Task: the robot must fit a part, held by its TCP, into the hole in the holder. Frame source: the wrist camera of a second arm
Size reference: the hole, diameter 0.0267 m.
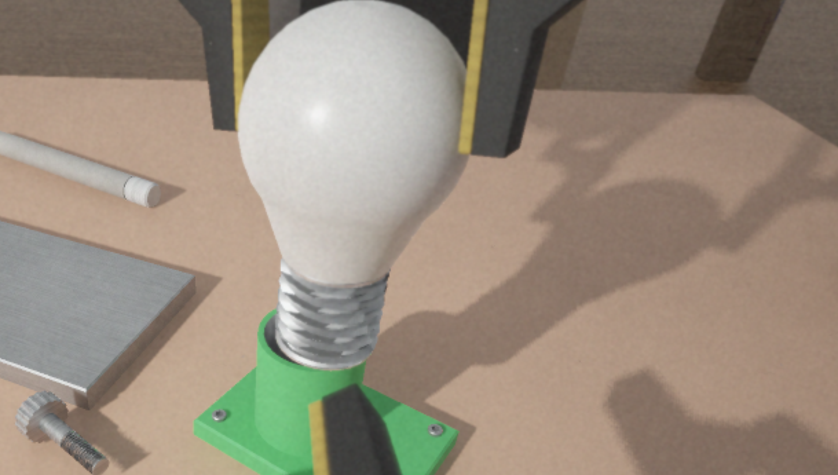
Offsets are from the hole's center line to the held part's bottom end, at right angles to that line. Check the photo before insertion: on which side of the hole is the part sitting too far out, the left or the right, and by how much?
The right, 3 mm
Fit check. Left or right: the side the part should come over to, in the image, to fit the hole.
Left
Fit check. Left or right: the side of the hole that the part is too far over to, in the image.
Right
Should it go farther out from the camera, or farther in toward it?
Farther out from the camera, 10 mm.
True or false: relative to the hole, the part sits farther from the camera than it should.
False
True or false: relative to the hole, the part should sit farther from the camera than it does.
True
